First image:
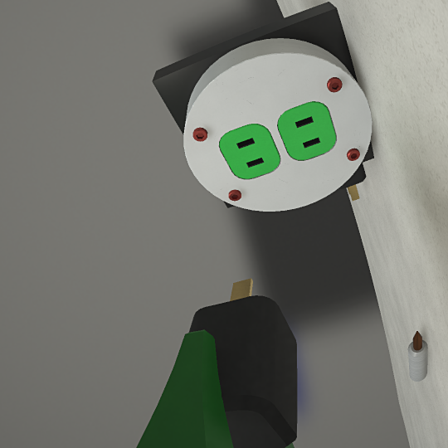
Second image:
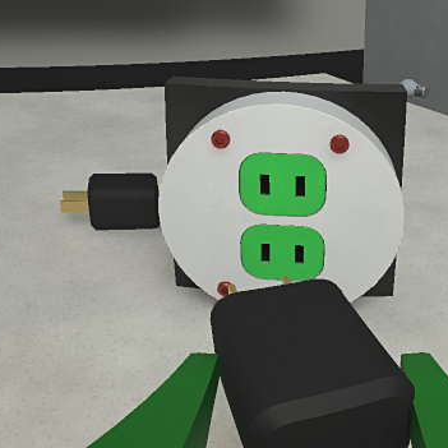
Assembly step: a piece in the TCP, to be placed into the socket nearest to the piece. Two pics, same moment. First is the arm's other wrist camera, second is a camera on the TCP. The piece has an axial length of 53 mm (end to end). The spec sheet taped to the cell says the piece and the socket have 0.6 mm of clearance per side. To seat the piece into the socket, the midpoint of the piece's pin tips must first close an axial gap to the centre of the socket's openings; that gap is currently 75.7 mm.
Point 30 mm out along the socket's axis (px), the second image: (275, 223)
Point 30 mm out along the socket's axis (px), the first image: (255, 196)
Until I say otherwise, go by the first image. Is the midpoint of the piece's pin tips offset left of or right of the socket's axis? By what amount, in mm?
Left, 4.9 mm
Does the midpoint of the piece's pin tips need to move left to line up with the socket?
No
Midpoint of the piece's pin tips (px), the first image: (250, 295)
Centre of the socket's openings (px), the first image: (250, 153)
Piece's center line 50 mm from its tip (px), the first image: (232, 426)
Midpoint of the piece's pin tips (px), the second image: (258, 290)
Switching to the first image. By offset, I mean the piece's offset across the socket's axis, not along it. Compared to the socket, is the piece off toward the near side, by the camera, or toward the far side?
Toward the far side, 1.7 mm.
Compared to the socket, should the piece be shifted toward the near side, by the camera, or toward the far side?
Toward the near side, 1.7 mm.
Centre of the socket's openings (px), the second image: (282, 185)
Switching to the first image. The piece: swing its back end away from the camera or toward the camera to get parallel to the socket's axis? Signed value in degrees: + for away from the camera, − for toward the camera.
19
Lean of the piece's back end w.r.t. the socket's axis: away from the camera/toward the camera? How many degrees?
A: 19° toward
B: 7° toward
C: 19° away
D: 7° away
A
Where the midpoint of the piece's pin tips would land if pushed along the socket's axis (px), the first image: (240, 157)
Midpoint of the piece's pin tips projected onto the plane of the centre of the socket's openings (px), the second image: (281, 172)
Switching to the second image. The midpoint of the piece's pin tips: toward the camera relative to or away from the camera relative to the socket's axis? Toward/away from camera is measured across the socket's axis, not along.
Toward
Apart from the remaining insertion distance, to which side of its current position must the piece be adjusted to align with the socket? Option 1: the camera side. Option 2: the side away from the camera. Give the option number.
2
